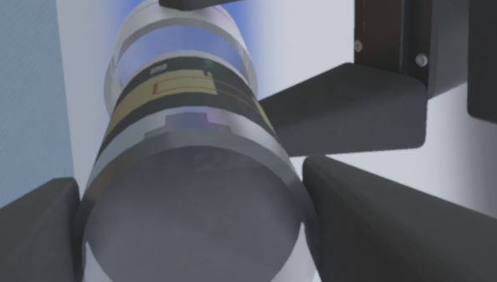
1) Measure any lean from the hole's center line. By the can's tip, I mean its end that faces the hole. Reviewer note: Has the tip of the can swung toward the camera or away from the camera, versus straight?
The tip has swung 7° away from the camera.

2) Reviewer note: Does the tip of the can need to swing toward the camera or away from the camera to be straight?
The tip needs to swing 7° toward the camera.

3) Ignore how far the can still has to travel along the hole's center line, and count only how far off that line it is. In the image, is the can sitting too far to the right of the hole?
Yes
